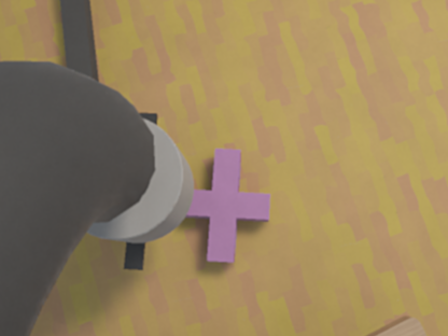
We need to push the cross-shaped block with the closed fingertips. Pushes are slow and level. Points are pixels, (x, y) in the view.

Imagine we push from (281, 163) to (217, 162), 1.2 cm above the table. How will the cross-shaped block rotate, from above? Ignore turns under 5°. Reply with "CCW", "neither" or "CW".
CCW
